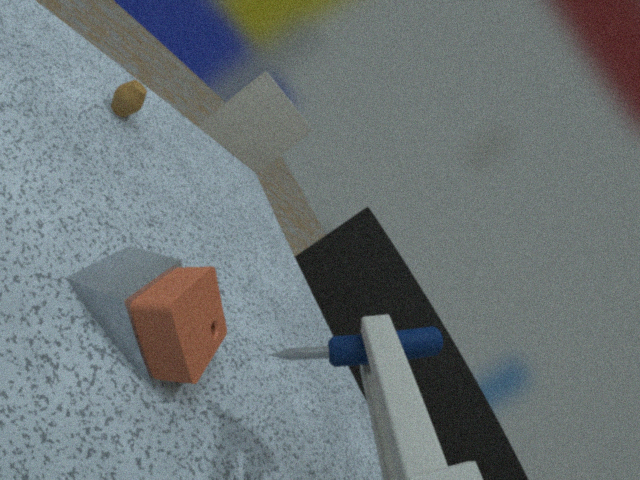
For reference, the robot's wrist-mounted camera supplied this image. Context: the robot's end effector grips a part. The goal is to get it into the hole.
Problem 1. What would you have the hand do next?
Swing the part's rear end 2 deg down in the image and 5 deg toward the camera, pivoting on its tip. Move the part 10.6 mm up in the image and 3.3 mm away from the camera. Then guide it straight in.

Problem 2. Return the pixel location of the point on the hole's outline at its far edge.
(217, 330)

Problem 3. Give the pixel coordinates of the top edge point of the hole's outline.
(215, 322)

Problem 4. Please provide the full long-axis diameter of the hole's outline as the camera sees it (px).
14

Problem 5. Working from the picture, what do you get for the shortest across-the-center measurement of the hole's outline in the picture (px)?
6

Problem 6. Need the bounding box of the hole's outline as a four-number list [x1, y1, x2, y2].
[211, 322, 217, 336]

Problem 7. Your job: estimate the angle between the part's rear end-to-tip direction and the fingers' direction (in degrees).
90

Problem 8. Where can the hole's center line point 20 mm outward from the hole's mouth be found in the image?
(255, 330)

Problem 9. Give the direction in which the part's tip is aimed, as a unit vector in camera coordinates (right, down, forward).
[-1.00, 0.06, -0.02]

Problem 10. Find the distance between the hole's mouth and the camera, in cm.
15.2 cm

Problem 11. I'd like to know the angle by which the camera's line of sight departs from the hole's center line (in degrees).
66

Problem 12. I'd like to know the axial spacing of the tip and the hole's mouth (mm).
27.9

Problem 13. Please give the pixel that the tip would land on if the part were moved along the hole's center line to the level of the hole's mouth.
(211, 352)

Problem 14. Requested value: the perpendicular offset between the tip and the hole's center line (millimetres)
11.1
